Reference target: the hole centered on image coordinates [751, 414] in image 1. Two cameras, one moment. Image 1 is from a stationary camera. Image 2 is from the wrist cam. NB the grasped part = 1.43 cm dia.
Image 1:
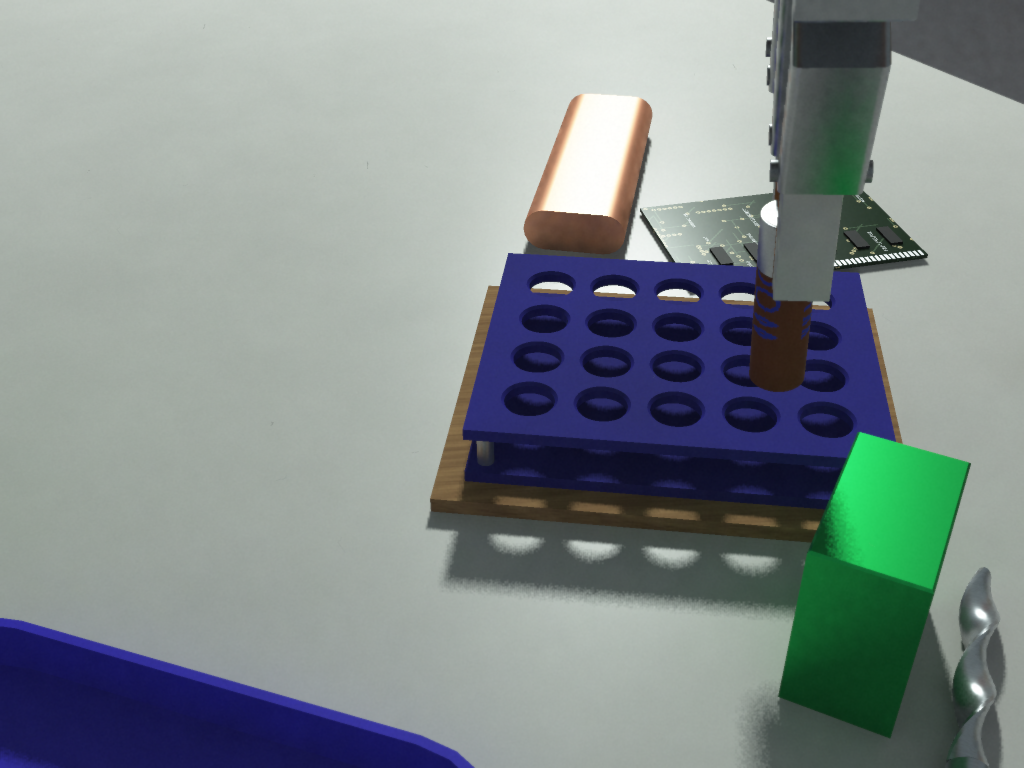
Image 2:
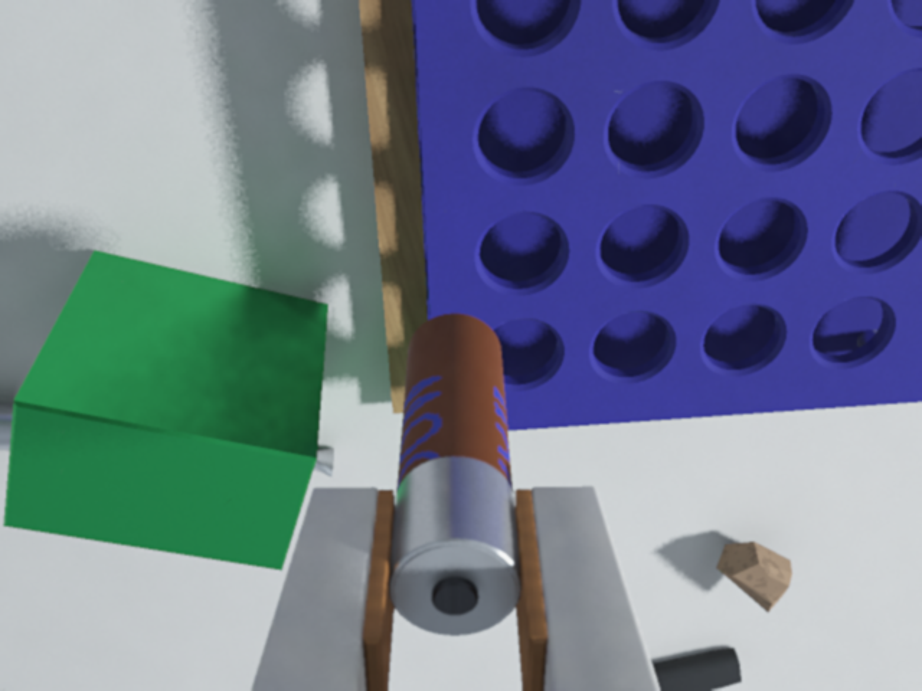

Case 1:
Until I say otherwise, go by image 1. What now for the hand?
Tilt the grasped part's tail end 3 degrees right and 5 degrees away from the camera, pivoting on its tip. Move the grasped part 5.2 mm left and 13.2 mm away from the camera. Then guide it straight in.
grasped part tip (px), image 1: [776, 375]
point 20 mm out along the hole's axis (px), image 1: [759, 357]
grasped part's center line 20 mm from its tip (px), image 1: [781, 314]
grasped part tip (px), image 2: [454, 352]
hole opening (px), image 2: [522, 254]
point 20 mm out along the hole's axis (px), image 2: [539, 314]
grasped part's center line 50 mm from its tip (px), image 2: [455, 591]
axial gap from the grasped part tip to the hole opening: 24.0 mm
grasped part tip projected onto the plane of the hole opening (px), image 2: [444, 276]
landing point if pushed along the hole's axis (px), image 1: [765, 445]
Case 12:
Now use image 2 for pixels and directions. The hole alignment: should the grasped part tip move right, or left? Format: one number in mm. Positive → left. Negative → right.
-14.1
